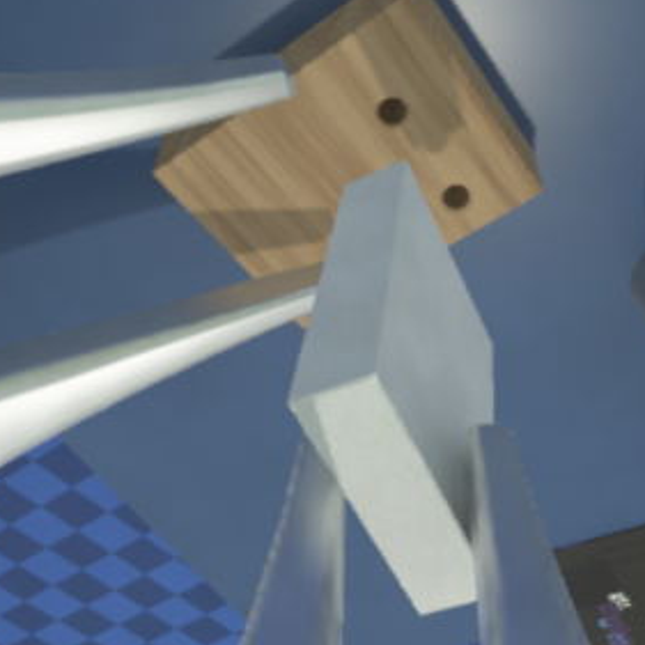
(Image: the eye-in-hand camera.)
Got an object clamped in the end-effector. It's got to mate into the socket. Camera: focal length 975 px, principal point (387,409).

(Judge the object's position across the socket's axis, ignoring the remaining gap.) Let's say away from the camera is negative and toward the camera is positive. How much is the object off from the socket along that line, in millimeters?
+2 mm
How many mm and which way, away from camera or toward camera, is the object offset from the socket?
2 mm toward the camera.
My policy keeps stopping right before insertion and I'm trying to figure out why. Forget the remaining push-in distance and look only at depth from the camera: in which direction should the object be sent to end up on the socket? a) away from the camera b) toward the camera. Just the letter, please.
a
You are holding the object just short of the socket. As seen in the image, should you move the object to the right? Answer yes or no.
Yes
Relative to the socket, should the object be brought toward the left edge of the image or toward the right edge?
It should be brought toward the right edge.
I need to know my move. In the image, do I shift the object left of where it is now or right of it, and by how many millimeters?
Right of it, 1 mm
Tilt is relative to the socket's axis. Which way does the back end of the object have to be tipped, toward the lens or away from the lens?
Away from the lens
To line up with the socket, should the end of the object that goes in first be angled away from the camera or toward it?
toward
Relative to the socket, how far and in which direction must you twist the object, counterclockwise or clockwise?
Twist it 10° counterclockwise.
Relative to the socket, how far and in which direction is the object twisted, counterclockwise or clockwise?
It's twisted 10° clockwise.
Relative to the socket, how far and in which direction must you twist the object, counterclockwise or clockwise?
Twist it 10° counterclockwise.
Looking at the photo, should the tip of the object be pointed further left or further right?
It should be pointed further left.
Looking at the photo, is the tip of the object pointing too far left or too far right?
It's pointing too far right.
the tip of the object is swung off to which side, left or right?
right
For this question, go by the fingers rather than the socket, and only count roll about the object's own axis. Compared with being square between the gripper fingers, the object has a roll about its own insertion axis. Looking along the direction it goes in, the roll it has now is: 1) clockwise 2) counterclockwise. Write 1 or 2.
2
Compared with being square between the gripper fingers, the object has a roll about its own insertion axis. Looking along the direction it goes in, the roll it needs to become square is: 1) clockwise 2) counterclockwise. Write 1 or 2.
1
